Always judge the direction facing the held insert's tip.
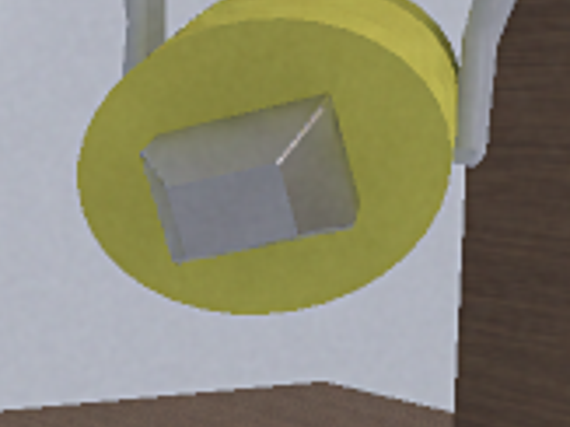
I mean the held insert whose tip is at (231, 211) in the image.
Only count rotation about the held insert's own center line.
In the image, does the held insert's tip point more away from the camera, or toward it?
toward
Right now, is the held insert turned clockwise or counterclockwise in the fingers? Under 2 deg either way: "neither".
counterclockwise
